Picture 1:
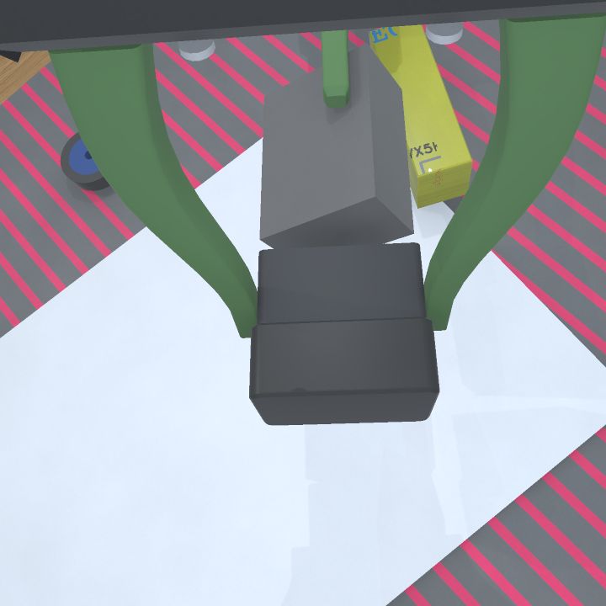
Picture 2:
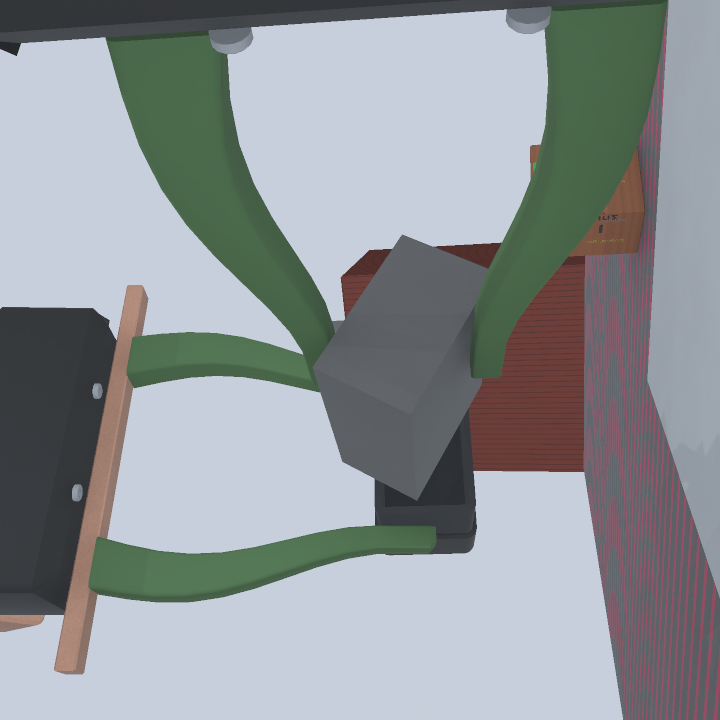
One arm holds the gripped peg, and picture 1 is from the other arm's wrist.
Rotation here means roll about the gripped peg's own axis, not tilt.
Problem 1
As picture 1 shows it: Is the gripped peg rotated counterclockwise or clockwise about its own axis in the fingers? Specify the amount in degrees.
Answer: 30.2 degrees counterclockwise
